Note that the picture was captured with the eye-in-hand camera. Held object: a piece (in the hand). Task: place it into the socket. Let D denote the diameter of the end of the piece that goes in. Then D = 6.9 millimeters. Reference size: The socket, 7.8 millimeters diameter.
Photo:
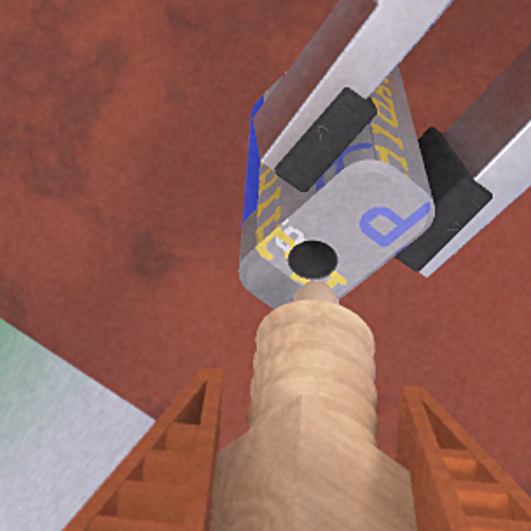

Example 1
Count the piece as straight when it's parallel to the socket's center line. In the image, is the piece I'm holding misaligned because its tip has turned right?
Yes

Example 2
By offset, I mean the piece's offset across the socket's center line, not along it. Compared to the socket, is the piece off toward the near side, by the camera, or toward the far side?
Toward the near side, 3 mm.

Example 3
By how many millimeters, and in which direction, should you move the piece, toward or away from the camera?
3 mm away from the camera
